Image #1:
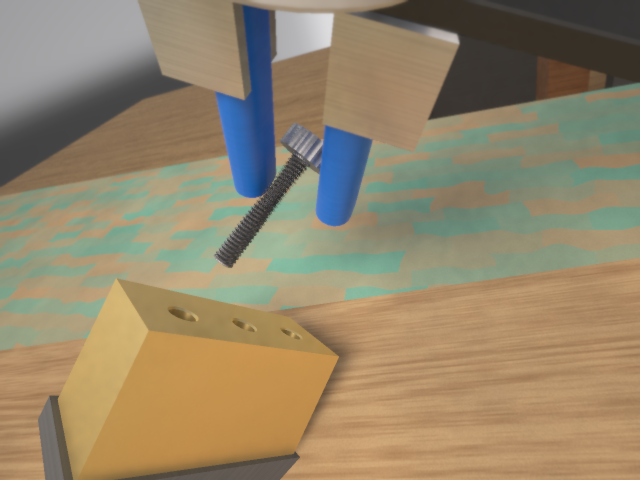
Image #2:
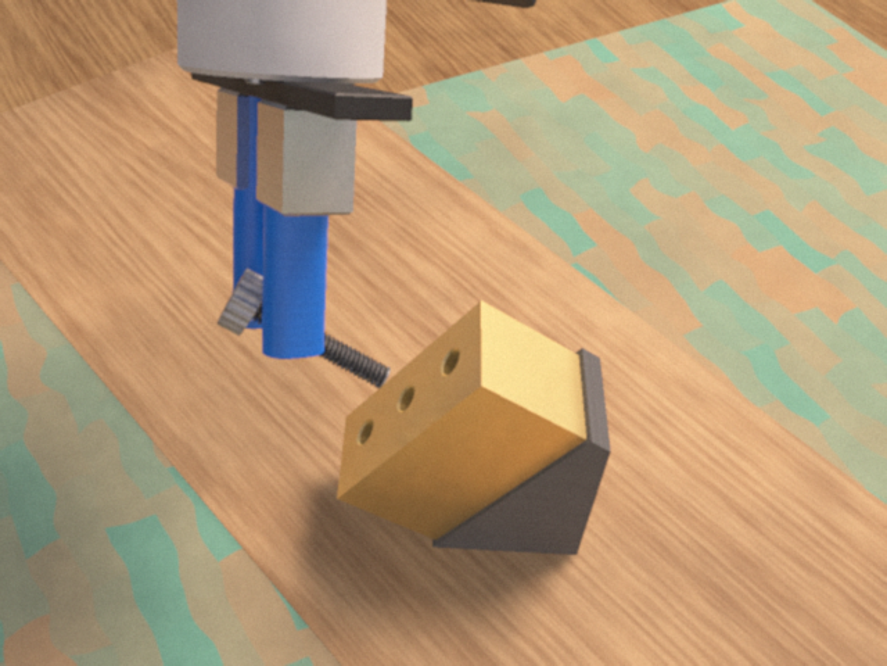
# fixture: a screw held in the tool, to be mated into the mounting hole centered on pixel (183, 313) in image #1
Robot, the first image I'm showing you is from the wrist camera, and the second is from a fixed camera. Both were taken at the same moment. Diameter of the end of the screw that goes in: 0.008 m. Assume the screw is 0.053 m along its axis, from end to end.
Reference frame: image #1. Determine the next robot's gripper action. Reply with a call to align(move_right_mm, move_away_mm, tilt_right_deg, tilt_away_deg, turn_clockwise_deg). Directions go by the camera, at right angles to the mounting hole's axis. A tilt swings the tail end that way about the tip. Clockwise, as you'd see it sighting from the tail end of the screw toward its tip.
align(-4.2, -13.3, -12, 5, 0)
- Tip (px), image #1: [222, 261]
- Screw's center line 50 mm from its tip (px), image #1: [309, 148]
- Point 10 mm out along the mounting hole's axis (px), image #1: [197, 284]
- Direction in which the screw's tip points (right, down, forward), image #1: [-0.61, 0.79, 0.02]
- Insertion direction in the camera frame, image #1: [-0.43, 0.90, -0.02]
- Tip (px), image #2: [384, 378]
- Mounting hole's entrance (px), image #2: [450, 361]
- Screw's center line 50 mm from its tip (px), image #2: [241, 301]
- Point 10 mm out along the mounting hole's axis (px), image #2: [425, 348]
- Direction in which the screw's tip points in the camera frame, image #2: [0.85, 0.48, 0.23]
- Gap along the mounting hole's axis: 17 mm
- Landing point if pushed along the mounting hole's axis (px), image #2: [429, 400]
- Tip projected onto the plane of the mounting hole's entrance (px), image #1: [200, 307]
